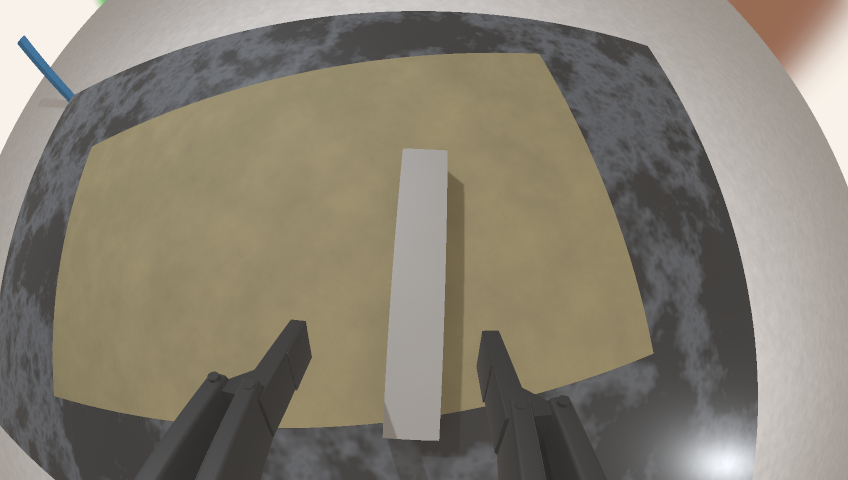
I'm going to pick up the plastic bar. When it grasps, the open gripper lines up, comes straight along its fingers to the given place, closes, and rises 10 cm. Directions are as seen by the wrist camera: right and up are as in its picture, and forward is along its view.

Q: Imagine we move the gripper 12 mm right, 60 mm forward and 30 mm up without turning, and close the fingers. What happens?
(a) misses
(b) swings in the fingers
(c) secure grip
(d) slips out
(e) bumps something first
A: c

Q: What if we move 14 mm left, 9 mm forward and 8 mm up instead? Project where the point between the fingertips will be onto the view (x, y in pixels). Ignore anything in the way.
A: (364, 324)

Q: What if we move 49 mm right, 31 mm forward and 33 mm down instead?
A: (486, 383)

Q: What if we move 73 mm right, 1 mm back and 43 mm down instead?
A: (544, 422)

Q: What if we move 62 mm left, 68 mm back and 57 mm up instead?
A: (155, 206)
